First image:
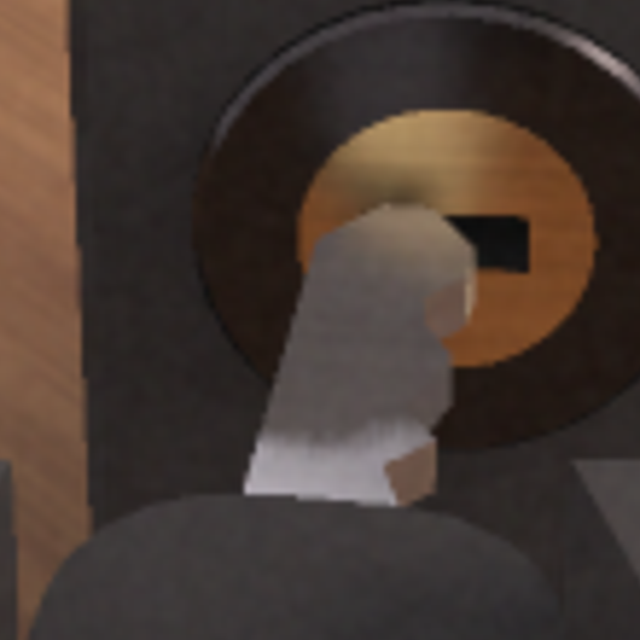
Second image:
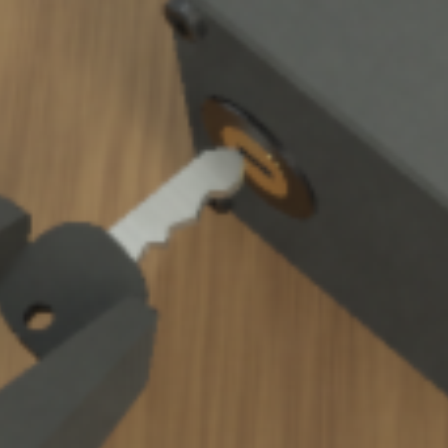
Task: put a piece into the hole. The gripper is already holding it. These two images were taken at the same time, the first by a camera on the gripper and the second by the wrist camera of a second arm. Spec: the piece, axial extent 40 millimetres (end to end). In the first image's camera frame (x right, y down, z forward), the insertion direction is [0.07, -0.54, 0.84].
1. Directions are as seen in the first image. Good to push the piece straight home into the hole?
No. Swing the piece's tail end 5° to the right and 4° nearer to the camera, pivoting on its tip. Move the piece 1.7 mm to the right and 1.2 mm further from the camera. Then push it straight in.
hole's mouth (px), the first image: (446, 241)
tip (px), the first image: (408, 231)
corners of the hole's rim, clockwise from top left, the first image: (364, 210), (530, 216), (528, 272), (363, 266)
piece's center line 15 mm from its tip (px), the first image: (356, 438)
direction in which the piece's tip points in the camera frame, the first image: [0.17, -0.59, 0.79]
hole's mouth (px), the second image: (255, 161)
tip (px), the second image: (239, 157)
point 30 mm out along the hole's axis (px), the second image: (103, 303)
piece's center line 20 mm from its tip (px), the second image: (131, 246)
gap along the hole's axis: 1.4 mm
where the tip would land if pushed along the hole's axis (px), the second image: (246, 150)
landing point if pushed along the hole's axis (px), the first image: (409, 215)
